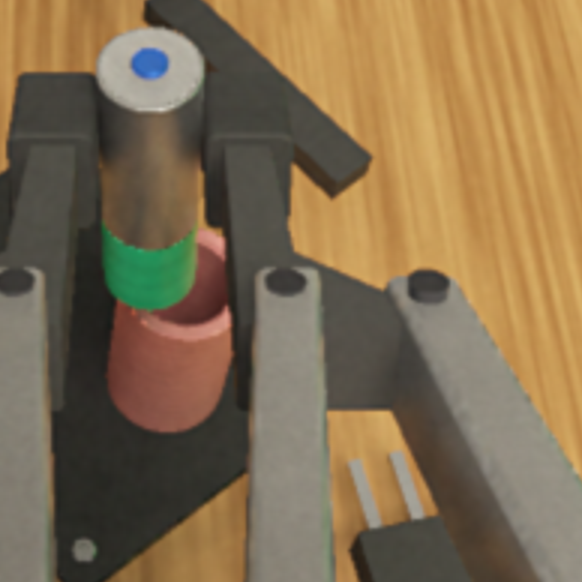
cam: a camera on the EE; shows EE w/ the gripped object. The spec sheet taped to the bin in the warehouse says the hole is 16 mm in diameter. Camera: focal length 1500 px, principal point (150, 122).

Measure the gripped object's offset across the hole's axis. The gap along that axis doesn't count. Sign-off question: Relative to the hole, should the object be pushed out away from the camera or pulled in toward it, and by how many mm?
Out away from the camera, 6.5 mm

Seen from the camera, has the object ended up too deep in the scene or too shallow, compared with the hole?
Too shallow

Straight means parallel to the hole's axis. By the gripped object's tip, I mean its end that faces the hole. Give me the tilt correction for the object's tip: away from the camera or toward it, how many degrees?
Away from the camera, 2°

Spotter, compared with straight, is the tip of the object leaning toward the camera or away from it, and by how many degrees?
Toward the camera, 2°

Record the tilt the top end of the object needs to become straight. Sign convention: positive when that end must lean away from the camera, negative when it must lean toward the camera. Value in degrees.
-2°

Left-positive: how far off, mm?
5.9 mm

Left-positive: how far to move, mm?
-5.9 mm

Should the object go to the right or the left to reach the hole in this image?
The right

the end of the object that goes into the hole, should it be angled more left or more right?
left

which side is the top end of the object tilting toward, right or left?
left

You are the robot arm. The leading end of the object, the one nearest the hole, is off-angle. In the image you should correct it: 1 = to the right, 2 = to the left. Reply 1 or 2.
2
